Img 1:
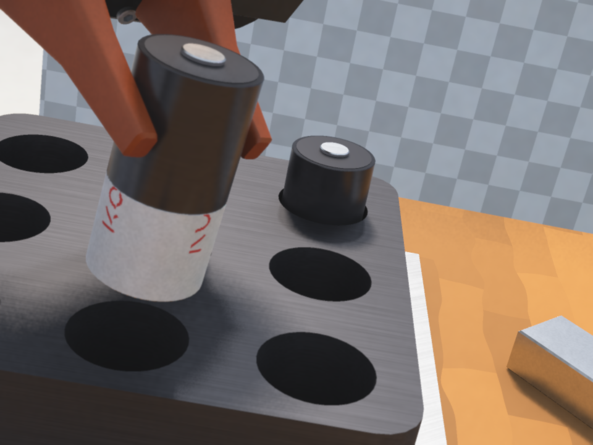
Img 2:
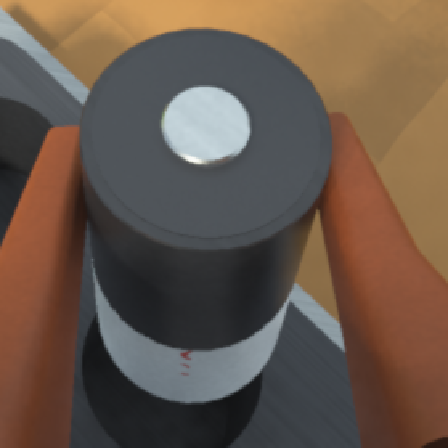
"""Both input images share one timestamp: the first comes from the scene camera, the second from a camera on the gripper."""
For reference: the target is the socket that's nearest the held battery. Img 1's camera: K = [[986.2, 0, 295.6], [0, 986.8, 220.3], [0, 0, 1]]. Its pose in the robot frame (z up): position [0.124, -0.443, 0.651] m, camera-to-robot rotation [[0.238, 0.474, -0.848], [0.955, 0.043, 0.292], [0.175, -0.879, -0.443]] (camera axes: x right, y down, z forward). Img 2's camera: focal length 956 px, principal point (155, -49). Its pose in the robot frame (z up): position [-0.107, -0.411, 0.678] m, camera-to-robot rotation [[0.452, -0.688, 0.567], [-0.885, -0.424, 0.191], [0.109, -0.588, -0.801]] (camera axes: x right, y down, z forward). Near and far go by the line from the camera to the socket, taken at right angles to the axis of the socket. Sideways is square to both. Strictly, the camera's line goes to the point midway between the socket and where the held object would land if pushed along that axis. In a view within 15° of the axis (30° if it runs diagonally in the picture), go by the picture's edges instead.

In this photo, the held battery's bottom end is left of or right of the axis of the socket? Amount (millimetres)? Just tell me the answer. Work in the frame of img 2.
1.5 mm left
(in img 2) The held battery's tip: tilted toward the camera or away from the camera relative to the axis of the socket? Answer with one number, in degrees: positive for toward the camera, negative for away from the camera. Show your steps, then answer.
If it were straight, the held battery would be seen about 18° from end-on
It's seen about 20° from end-on
Its top leans 20 - 18 = 2° away from the camera, so its tip points toward the camera
So: 2
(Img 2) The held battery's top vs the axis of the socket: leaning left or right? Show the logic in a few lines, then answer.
Tip at (189, 306)
50 mm back along its center line: (205, 128)
If it were straight, that would be at (257, 161)
The difference has a component of 61.5 px left
At about 9.97 px/mm, that's 61.5 / 9.97 = 6.2 mm
Its top leans asin(6.2 / 50) = 7° that way, so its tip points right
So: left
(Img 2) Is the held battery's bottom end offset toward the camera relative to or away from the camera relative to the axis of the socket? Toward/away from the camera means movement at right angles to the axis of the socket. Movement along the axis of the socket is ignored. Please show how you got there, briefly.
Img 2: tip at (189, 306), socket at (172, 363)
Img 1: tip at (144, 269), socket at (127, 334)
Let g be the gap along the axis, d the offset away from img 2's camera, and s the offset to the right in img 2
s ≈ -1.5 mm
In img 2 it looks 7.7 mm out along the axis: 0.26 g + 0.97 d + 0.02 s = 7.7
In img 1 it looks 14.5 mm out along the axis: 0.83 g - 0.56 d - 0.08 s = 14.5
Solving: g = 19.2 mm, d = 2.8 mm
So: away
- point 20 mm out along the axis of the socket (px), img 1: (136, 259)
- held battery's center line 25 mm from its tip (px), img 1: (171, 169)
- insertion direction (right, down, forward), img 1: [-0.17, 0.88, 0.44]
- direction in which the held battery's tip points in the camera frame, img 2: [-0.01, 0.65, 0.76]
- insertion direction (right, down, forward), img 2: [-0.11, 0.59, 0.80]
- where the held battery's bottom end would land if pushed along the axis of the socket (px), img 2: (172, 341)
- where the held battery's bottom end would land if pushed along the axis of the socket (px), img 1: (135, 341)
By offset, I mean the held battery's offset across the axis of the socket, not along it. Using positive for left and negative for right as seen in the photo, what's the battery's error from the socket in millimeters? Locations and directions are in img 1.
-2.0 mm
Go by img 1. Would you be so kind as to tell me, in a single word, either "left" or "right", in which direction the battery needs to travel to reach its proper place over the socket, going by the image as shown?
left
